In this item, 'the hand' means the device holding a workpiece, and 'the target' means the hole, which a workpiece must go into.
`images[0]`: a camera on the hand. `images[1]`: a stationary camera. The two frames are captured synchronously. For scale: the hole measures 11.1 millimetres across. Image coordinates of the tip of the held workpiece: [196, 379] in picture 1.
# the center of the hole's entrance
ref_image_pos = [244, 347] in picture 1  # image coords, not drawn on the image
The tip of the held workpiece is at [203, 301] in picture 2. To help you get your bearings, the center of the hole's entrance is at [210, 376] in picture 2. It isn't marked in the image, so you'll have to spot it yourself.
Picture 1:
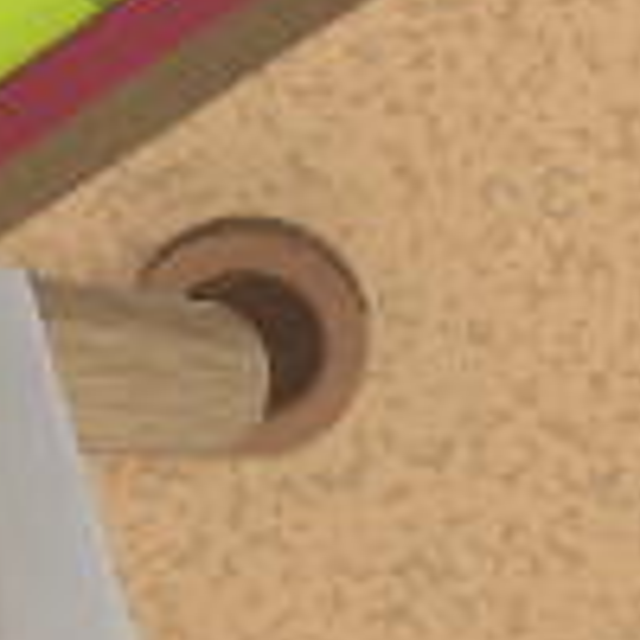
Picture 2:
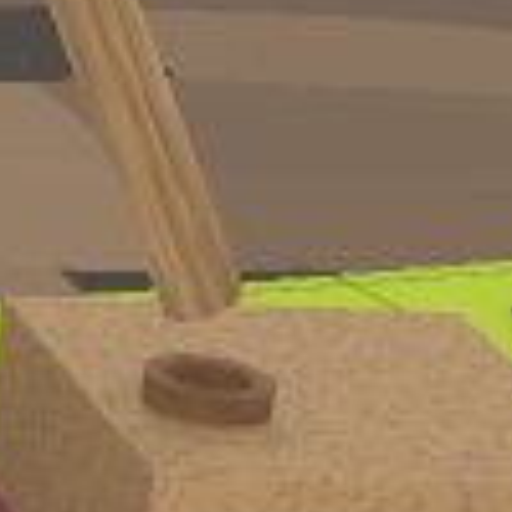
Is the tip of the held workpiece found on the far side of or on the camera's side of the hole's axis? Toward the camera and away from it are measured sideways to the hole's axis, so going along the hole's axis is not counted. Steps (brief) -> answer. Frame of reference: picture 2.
Picture 2: tip at [203, 301], hole at [210, 376]
Picture 1: tip at [196, 379], hole at [244, 347]
Let g be the gap along the axis, d the offset away from picture 2's camera, and s the offset to the right in picture 2
s ≈ -2.3 mm
In picture 2 it looks 9.4 mm out along the axis: 0.95 g + 0.31 d = 9.4
In picture 1 it looks -2.8 mm across the axis (right is positive): 0.92 d + 0.4 s = -2.8
Solving: g = 10.6 mm, d = -2.0 mm
So: Camera's side
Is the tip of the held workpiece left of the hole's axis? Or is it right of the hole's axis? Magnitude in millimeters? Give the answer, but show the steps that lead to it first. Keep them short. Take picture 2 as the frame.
Tip at [203, 301], hole at [210, 376]
Gap along the axis ≈ 10.5 mm
Pushed straight in, it lands at [192, 378]
Its miss has a component of 17.8 px left
Scale that way ≈ 7.77 px/mm
Offset = 17.8 / 7.77 = 2.3 mm
So: Left, 2.3 mm
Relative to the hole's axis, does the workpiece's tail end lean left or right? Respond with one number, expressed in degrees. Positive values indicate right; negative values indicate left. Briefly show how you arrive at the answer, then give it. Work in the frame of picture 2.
Tip at [203, 301]
30 mm back along its center line: [128, 98]
If it were straight, that would be at [237, 78]
The difference has a component of 104.2 px left
At about 7.93 px/mm, that's 104.2 / 7.93 = 13.1 mm
Its tail end leans asin(13.1 / 30) = 26° that way, so its tip points right
So: -26
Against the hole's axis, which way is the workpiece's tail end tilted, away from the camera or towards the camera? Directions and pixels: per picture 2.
Towards
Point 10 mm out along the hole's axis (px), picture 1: [234, 401]
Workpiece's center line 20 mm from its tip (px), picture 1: [87, 368]
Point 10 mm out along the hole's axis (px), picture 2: [221, 303]
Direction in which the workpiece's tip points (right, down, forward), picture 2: [0.35, 0.86, 0.36]
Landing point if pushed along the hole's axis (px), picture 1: [208, 323]
